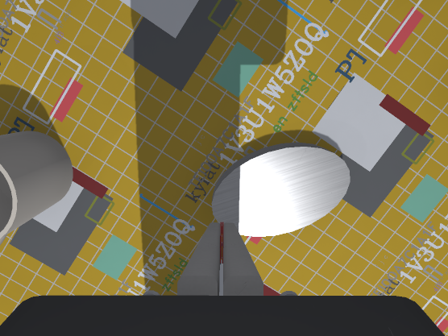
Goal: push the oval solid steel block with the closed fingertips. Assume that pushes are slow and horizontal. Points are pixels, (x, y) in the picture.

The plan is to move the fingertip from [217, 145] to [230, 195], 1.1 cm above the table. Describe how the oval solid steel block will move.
It slides, and turns counterclockwise by about 20° (seen from above).
